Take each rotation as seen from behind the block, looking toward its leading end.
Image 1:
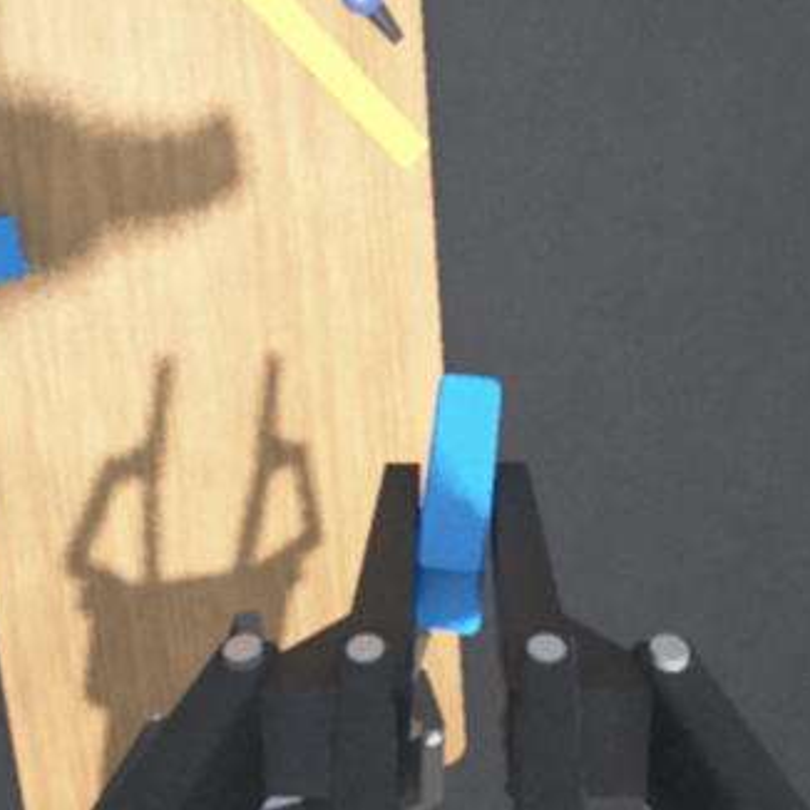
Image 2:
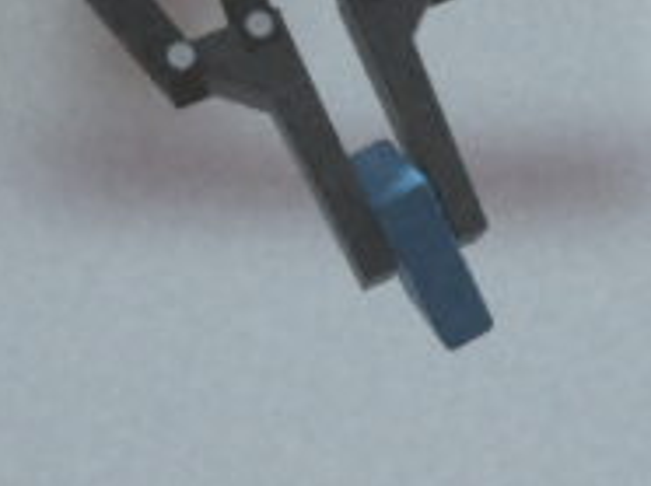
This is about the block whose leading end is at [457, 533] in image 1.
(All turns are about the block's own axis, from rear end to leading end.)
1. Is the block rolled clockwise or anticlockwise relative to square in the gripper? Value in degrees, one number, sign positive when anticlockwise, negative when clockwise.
-6.0

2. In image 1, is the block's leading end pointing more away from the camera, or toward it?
Away
